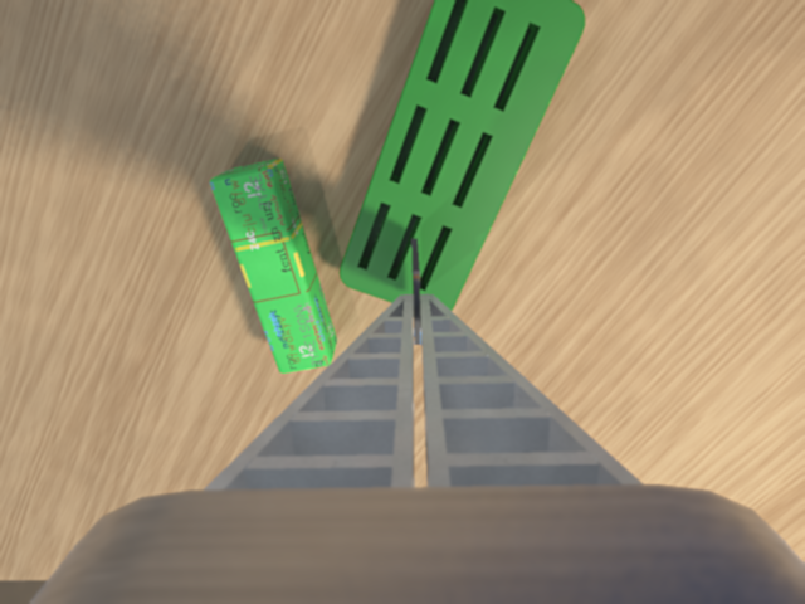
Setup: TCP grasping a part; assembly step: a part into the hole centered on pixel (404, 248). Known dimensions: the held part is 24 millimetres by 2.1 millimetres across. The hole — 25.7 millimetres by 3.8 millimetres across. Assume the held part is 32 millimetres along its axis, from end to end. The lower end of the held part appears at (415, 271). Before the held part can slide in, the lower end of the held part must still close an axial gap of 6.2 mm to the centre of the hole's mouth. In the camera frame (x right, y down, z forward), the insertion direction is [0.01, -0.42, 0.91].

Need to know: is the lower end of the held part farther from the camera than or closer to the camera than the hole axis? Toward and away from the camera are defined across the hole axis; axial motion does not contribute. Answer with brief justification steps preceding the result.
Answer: Leading end at (415, 271), hole at (404, 248)
Gap along the axis ≈ 6.2 mm
Pushed straight in, it lands at (414, 265)
Its miss has a component of 16.9 px farther from the camera
Scale that way ≈ 2.63 px/mm
Offset = 16.9 / 2.63 = 6.4 mm
Final answer: farther
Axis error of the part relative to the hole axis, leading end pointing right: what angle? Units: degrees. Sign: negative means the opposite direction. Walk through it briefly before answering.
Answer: Leading end at (415, 271)
30 mm back along its center line: (416, 306)
If it were straight, that would be at (416, 307)
The difference has a component of 0.4 px right
At about 3.36 px/mm, that's 0.4 / 3.36 = 0.1 mm
Its back end leans asin(0.1 / 30) = 0° that way
Final answer: 0
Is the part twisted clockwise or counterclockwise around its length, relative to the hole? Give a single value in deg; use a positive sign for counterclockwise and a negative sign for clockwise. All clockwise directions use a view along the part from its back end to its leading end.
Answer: 23
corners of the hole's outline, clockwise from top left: (412, 213), (422, 217), (396, 280), (386, 277)
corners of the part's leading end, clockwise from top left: (411, 238), (417, 238), (418, 302), (413, 302)
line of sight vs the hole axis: 18°
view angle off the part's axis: 20°
